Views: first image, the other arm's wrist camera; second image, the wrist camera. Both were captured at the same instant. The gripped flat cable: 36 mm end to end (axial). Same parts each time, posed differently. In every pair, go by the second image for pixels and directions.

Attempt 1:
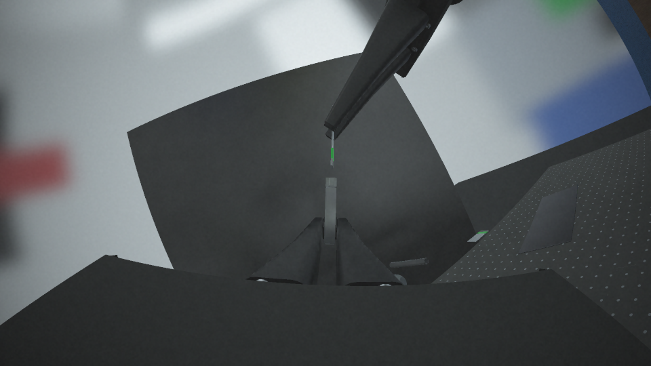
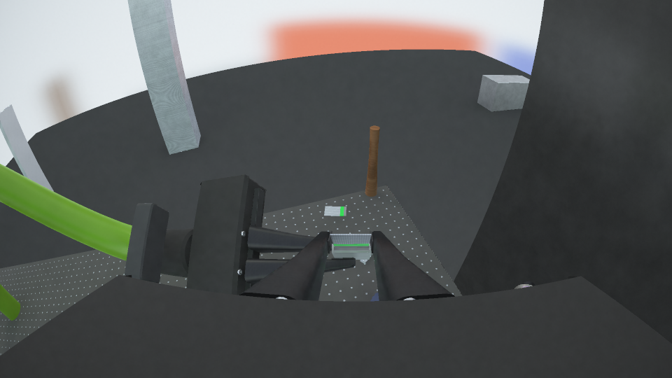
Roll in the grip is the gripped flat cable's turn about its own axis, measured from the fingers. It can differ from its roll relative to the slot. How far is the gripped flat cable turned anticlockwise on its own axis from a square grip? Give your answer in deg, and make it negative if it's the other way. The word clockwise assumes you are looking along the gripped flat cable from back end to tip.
0
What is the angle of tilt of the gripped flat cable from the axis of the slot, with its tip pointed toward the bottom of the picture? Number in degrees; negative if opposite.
0
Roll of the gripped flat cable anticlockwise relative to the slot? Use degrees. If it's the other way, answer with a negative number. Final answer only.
0
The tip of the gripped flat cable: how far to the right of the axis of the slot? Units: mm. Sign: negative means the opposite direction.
0
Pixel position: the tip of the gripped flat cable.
(351,246)
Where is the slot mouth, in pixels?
(351,248)

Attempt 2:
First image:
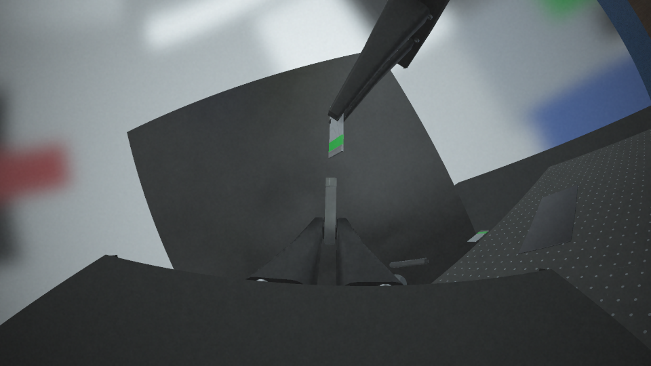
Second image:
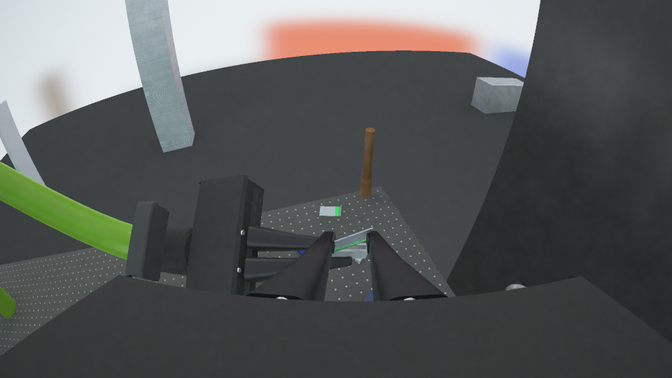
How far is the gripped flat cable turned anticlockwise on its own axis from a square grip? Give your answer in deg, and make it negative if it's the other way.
21
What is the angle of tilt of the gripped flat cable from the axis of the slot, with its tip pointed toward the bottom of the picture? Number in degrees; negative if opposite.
0
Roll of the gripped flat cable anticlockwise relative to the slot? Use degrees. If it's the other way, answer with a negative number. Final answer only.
21
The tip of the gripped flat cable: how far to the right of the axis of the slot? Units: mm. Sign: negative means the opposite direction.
0
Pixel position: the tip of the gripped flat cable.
(349,246)
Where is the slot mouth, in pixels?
(349,247)

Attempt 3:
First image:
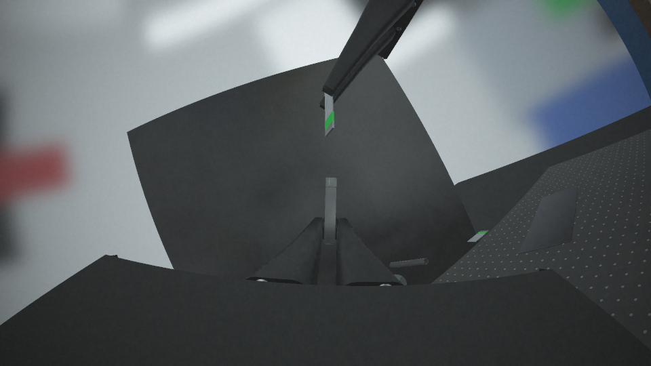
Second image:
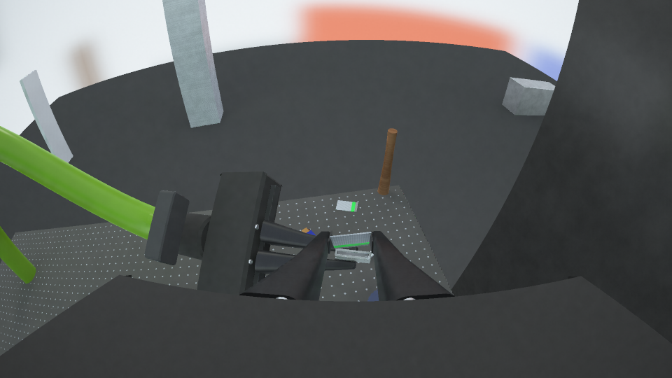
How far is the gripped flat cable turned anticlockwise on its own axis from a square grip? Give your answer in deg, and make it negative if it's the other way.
6
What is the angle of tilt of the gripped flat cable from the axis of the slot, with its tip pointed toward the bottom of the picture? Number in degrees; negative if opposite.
3
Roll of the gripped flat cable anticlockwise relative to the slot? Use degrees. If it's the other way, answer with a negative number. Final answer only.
13
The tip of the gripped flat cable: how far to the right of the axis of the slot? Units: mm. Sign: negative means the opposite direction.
0
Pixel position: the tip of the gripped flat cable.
(351,246)
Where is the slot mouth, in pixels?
(353,254)
